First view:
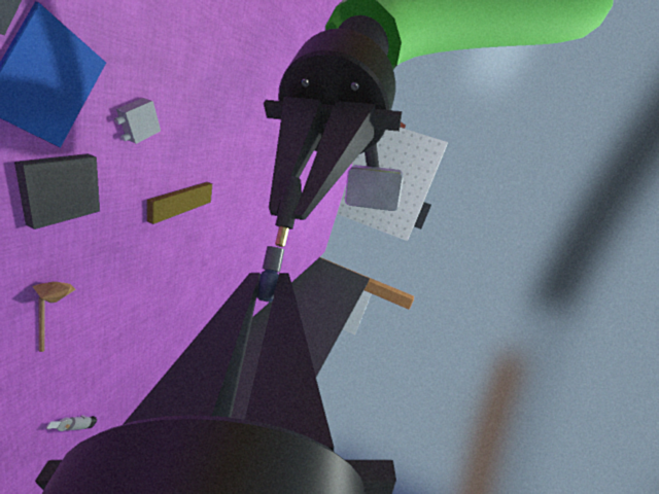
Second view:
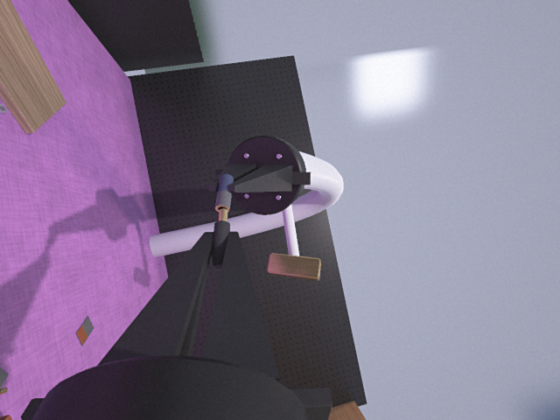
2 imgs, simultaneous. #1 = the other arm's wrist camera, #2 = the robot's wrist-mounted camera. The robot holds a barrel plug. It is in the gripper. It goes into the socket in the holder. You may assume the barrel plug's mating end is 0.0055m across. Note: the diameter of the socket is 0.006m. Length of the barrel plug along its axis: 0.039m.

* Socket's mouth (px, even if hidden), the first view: (275, 248)
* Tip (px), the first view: (279, 246)
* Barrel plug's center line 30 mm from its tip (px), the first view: (291, 194)
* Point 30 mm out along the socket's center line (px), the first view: (286, 196)
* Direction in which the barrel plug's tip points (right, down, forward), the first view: [-0.21, 0.96, -0.17]
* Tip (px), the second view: (223, 209)
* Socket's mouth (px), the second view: (222, 209)
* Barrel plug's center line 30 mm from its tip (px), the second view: (220, 252)
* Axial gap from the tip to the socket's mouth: 2 mm
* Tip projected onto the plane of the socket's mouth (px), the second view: (223, 207)
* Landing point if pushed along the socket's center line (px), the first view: (278, 249)

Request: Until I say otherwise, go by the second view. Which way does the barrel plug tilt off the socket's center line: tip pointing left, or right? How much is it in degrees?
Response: Left, 3 degrees

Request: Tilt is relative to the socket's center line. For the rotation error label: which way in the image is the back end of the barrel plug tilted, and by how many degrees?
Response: Right, 3°

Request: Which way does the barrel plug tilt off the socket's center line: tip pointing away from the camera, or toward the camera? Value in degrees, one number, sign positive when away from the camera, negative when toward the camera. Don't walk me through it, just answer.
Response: -1

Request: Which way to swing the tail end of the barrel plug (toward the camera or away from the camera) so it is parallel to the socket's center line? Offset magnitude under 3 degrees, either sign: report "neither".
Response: neither

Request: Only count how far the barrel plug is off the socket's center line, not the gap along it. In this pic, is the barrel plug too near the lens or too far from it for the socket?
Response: Too near

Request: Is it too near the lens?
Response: Yes
